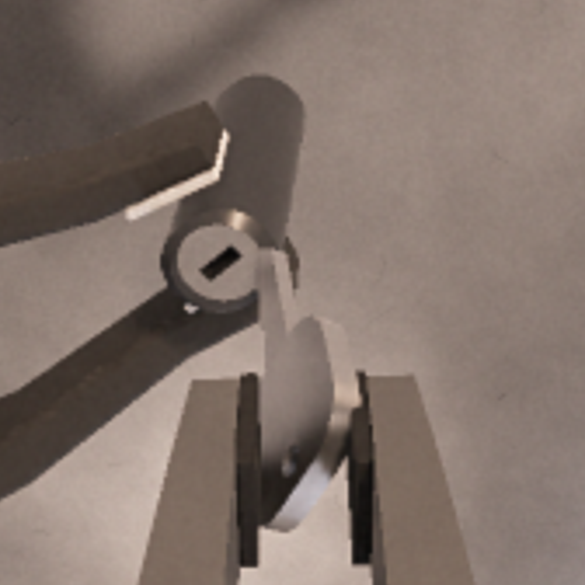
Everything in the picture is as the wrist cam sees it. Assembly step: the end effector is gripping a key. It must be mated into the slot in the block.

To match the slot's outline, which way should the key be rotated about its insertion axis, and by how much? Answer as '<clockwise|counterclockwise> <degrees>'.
clockwise 21

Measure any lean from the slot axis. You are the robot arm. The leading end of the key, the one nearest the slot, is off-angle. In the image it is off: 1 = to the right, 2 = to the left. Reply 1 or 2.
2

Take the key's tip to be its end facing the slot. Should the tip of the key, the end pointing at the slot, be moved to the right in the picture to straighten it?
Yes

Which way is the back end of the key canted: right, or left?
It's canted right.

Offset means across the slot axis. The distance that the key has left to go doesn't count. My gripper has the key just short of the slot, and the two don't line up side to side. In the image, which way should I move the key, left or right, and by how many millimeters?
Left, 6.2 mm

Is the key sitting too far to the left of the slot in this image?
No

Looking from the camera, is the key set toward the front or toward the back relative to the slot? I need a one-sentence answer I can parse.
It is set toward the front.

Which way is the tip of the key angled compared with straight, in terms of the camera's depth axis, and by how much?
Toward the camera, 3°

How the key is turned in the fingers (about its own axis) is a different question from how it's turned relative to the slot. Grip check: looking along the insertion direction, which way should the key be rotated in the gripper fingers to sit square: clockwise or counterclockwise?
Counterclockwise

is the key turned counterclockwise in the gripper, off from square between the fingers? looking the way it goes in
no
